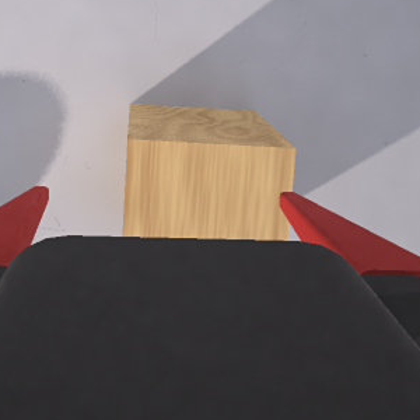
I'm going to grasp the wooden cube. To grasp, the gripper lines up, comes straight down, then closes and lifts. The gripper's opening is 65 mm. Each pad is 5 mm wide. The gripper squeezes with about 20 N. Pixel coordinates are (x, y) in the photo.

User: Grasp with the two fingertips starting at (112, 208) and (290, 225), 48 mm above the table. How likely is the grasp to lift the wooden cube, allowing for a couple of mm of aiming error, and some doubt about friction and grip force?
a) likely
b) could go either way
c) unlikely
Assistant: a
